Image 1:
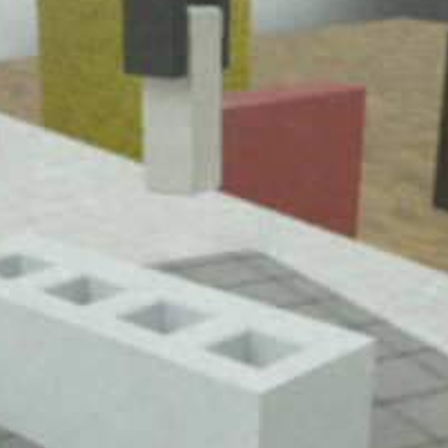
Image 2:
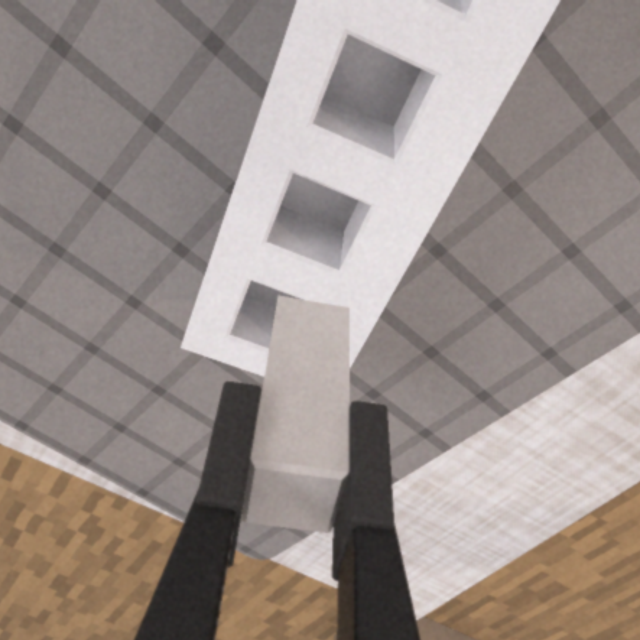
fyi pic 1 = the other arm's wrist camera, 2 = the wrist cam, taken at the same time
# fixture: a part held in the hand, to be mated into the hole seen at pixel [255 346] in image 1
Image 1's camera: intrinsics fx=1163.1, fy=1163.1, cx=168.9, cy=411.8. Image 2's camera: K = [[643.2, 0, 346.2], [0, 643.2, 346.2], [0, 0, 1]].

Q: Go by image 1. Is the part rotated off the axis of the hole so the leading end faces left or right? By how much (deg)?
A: right, 0.5°
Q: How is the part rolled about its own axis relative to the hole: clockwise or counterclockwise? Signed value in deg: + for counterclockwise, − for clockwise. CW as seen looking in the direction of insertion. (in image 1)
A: 11.8
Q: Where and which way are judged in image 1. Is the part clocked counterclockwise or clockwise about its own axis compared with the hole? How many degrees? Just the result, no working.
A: counterclockwise, 11.8°
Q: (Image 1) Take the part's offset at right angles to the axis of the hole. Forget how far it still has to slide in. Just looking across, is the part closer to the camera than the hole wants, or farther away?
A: farther away
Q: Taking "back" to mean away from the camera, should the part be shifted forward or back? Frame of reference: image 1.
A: forward
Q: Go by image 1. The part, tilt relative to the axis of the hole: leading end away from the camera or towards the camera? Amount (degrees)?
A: towards, 3.1°
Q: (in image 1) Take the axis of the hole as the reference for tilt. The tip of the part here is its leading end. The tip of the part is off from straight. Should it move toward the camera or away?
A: away
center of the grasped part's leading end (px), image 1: (182, 190)
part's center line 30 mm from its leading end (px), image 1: (181, 85)
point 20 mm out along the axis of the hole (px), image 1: (257, 280)
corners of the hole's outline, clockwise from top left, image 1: (200, 346), (251, 326), (310, 345), (259, 367)
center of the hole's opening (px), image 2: (274, 323)
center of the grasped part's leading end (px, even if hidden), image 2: (308, 328)
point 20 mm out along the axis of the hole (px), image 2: (264, 364)
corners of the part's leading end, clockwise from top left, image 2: (282, 297), (344, 307), (333, 356), (274, 347)
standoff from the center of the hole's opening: 39.5 mm
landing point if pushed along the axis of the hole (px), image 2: (322, 243)
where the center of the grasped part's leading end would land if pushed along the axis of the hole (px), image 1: (182, 315)
